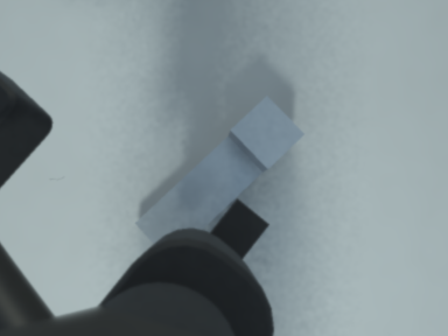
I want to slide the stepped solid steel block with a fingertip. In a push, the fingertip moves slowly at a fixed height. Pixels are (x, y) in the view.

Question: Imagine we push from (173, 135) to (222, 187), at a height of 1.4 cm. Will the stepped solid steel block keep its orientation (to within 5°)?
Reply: No.
